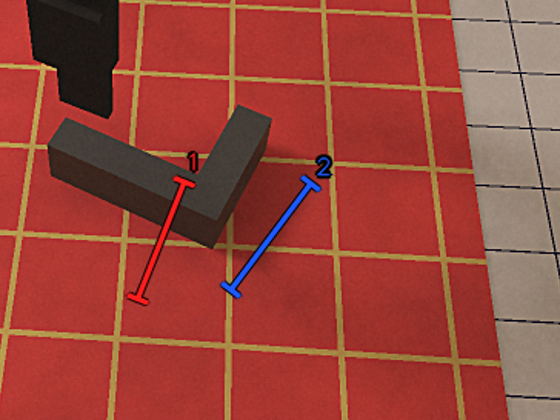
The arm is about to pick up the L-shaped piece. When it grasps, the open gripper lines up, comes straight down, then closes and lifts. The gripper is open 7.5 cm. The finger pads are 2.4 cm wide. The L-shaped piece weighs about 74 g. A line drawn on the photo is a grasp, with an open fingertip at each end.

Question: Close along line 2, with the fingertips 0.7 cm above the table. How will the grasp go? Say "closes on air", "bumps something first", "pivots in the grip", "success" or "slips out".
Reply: closes on air
